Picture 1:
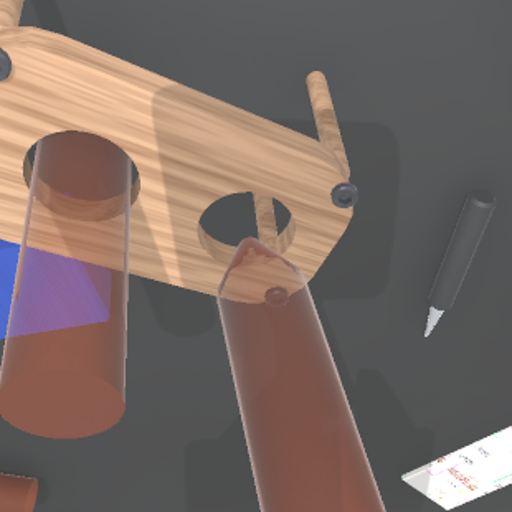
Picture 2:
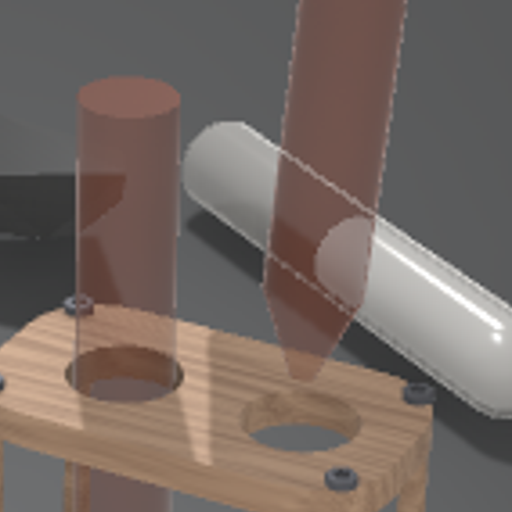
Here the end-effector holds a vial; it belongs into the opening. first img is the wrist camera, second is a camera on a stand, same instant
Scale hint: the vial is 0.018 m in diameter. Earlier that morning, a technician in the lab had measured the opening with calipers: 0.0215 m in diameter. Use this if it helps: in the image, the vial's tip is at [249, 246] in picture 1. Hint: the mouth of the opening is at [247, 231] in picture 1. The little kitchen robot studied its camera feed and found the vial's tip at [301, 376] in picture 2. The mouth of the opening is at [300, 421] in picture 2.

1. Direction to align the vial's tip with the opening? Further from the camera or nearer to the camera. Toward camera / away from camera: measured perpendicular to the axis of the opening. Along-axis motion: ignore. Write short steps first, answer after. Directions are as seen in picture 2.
Picture 2: leading end at [301, 376], opening at [300, 421]
Picture 1: leading end at [249, 246], opening at [247, 231]
Let g be the gap along the axis, d the offset away from picture 2's camera, and s the offset to the right in picture 2
s ≈ -0.1 mm
In picture 2 it looks 7.8 mm out along the axis: 0.87 g + 0.5 d = 7.8
In picture 1 it looks 3.0 mm out along the axis: 0.66 g - 0.75 d + 0.07 s = 3.0
Solving: g = 7.5 mm, d = 2.6 mm
Answer: Nearer

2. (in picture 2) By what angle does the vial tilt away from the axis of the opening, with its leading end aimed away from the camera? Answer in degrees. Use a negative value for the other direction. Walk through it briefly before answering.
Leading end at [301, 376]
50 mm back along its center line: [338, 108]
If it were straight, that would be at [313, 117]
The difference has a component of 12.7 px further from the camera
At about 2.38 px/mm, that's 12.7 / 2.38 = 5.3 mm
Its rear end leans asin(5.3 / 50) = 6° that way, so its leading end points nearer to the camera
Answer: -6

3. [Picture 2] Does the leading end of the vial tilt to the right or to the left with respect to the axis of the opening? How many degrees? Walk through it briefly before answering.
Leading end at [301, 376]
50 mm back along its center line: [338, 108]
If it were straight, that would be at [313, 117]
The difference has a component of 24.5 px to the right
At about 5.92 px/mm, that's 24.5 / 5.92 = 4.1 mm
Its rear end leans asin(4.1 / 50) = 5° that way, so its leading end points to the left
Answer: Left, 5°
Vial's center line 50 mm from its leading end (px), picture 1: [298, 423]
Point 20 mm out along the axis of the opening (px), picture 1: [254, 296]
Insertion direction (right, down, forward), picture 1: [-0.17, -0.79, 0.59]
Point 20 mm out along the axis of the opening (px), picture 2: [305, 320]
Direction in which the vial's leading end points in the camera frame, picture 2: [-0.11, 0.95, 0.30]
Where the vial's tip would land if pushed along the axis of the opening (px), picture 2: [300, 413]
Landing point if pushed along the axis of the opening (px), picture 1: [246, 222]
